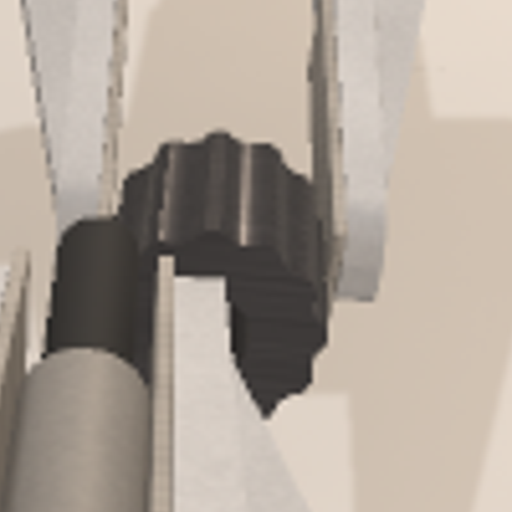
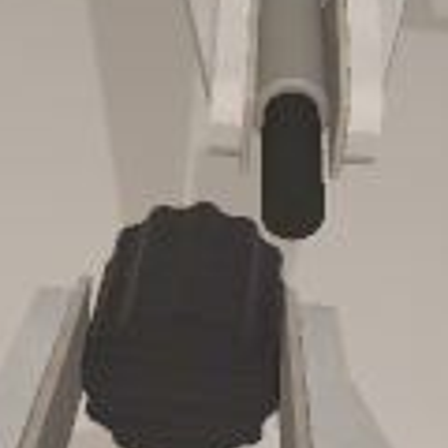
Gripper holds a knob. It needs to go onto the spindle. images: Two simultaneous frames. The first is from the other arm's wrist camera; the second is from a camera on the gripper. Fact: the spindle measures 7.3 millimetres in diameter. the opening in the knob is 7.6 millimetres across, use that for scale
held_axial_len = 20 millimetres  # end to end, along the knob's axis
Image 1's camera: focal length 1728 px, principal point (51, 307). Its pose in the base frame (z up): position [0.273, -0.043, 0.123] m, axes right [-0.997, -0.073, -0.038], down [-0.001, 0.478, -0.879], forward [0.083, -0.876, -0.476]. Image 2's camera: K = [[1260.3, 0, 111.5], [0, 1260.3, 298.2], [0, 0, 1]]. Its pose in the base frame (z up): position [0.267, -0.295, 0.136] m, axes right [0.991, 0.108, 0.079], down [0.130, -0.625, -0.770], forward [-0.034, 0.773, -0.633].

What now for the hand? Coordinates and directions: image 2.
Swing the knob's tail end 2° to the right, pivoting on its leading end. Move the knob 10.7 mm to the right and 8.2 mm nearer to the camera. Then slide it straight on.
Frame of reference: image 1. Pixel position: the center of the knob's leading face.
(209, 334)
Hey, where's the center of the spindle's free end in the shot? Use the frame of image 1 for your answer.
(98, 253)
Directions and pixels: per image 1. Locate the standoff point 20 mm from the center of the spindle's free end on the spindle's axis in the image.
(108, 152)
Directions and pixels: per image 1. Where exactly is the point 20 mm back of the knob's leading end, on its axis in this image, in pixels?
(217, 228)
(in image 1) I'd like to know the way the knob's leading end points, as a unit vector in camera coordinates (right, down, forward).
[-0.11, 0.52, -0.85]
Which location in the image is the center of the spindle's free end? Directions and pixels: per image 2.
(292, 213)
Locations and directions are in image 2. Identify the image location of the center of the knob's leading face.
(195, 278)
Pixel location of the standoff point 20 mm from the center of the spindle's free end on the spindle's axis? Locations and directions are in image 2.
(294, 321)
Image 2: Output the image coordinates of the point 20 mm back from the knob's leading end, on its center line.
(177, 389)
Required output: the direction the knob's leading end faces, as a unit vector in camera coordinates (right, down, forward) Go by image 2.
[0.15, -0.58, 0.80]
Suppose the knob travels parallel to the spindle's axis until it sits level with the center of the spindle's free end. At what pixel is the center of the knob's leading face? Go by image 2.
(196, 269)
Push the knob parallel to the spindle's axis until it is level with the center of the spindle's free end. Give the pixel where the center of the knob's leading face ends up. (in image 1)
(210, 344)
